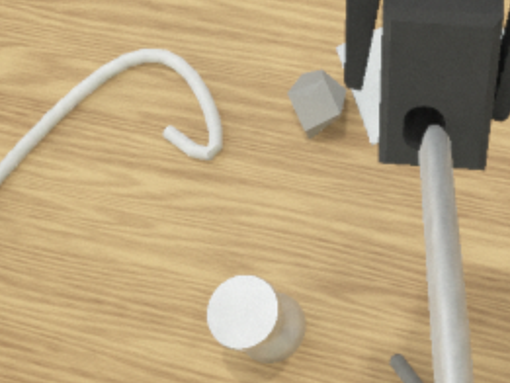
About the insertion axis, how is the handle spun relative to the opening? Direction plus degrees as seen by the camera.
CW 12°
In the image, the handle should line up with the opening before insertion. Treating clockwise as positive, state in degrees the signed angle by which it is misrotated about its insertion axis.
+12°
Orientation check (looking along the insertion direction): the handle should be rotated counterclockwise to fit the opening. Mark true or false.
True
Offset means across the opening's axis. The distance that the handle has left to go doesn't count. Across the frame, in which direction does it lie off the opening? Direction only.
right
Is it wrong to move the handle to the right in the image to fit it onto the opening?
Yes
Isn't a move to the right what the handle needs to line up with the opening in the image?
No
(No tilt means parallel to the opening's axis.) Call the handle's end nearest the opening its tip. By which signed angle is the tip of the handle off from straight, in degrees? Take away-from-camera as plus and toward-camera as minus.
+5°
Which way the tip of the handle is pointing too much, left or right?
It points too much to the left.
